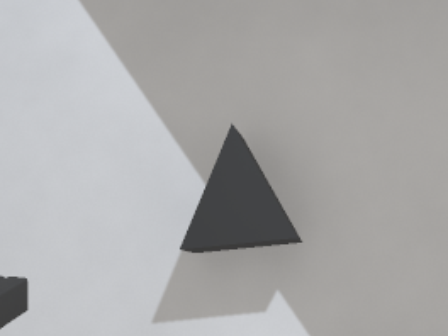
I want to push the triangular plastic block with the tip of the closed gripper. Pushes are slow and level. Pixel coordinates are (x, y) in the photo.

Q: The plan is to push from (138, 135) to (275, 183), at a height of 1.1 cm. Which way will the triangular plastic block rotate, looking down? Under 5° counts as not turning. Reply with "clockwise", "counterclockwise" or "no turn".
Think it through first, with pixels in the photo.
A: In the photo, it goes mostly right.
The center of mass is at (241, 206).
The push's line passes above the center of mass.
Pushing right, above the center of mass, turns it clockwise.
Answer: clockwise
